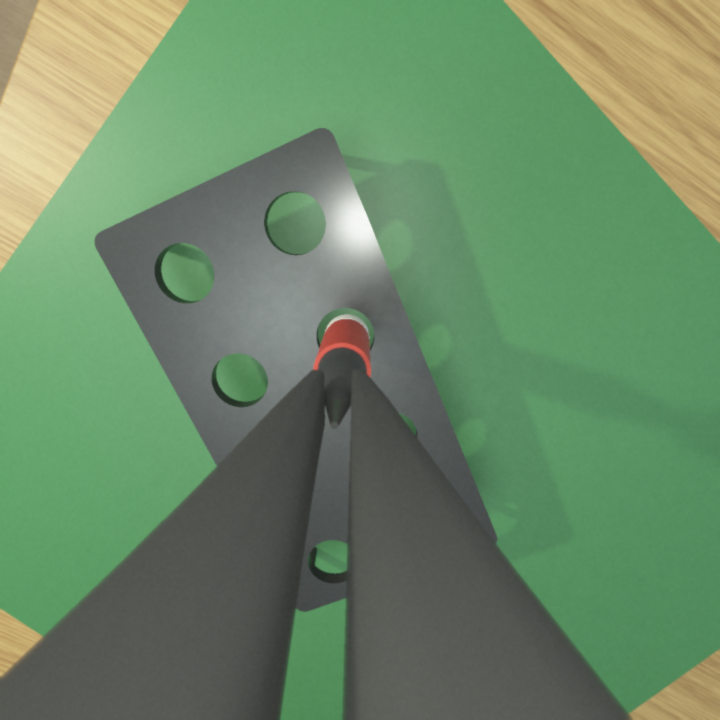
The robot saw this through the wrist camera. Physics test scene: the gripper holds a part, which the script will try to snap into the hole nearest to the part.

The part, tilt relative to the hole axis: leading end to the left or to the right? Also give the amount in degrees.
0°
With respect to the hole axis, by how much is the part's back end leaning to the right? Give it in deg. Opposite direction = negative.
0
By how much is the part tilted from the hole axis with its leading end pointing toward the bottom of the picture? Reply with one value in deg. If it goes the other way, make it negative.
0
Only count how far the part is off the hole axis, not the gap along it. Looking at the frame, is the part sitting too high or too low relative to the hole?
Too high
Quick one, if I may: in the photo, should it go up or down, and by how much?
Down, 2 mm
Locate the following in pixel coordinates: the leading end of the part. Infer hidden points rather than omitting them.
(347, 335)
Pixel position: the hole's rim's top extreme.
(345, 308)
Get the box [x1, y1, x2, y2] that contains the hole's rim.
[316, 308, 374, 364]
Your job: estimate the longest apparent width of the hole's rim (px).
58 px
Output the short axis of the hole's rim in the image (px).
56 px
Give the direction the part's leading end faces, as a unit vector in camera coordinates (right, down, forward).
[0.01, -0.27, 0.96]
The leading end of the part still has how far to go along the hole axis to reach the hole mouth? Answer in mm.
Unclear when looking along the axis: roughly 0 to 21 mm. A side view would help.
